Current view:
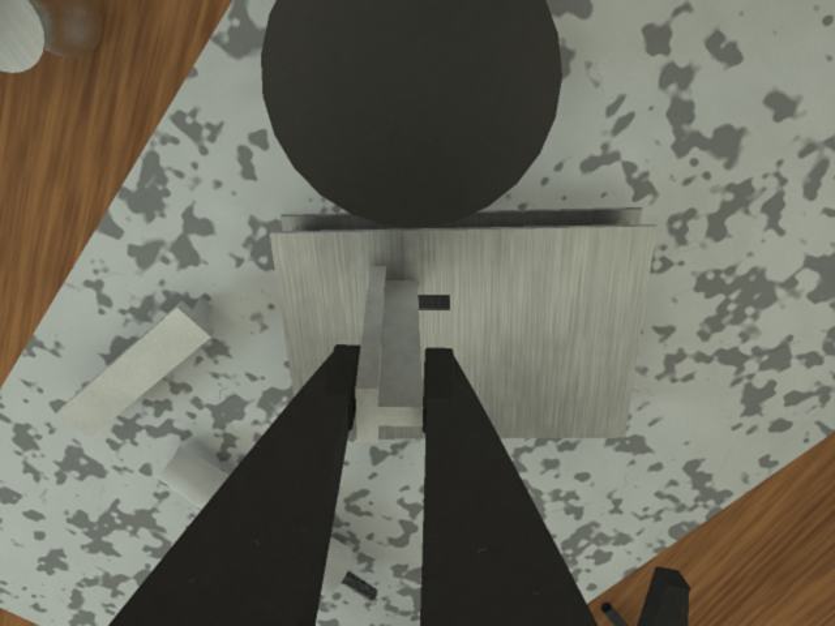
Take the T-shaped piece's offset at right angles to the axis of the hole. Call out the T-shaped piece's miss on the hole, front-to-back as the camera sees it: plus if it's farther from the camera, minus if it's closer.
-4.3 mm

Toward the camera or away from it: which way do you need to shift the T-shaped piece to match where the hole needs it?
Away

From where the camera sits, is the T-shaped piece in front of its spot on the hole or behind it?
in front

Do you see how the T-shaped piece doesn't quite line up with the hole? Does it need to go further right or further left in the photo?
It needs to go further right.

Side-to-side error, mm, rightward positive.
-10.1 mm

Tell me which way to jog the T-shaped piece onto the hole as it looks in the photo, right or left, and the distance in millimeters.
Right, 10.1 millimeters

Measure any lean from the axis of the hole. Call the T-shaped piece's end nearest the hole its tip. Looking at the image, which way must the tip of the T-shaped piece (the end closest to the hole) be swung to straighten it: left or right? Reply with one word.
right

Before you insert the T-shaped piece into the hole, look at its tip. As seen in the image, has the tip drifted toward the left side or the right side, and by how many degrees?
The left side, 3 degrees

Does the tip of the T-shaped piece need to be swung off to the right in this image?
Yes.

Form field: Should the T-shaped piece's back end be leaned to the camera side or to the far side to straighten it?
The back end should be leaned 2° to the far side.

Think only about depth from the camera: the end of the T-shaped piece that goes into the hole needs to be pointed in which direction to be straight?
Toward the camera

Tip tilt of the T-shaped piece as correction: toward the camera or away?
As correction, the tip should be tilted 2° toward the camera.

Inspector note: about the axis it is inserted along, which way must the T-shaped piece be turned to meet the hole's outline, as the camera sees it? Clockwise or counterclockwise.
counterclockwise

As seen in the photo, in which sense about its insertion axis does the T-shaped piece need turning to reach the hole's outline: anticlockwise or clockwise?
anticlockwise
